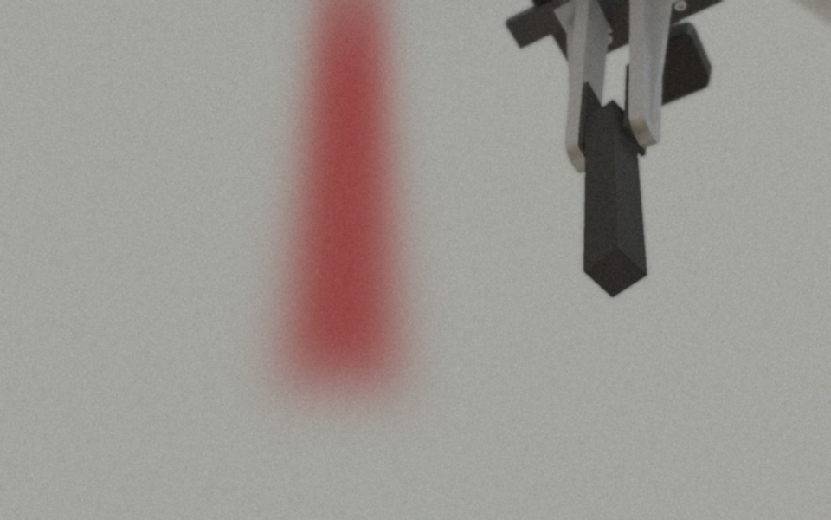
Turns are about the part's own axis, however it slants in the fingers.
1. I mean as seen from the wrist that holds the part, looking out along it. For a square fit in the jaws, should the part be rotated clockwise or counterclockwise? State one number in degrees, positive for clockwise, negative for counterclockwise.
-15
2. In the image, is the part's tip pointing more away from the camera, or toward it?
Toward
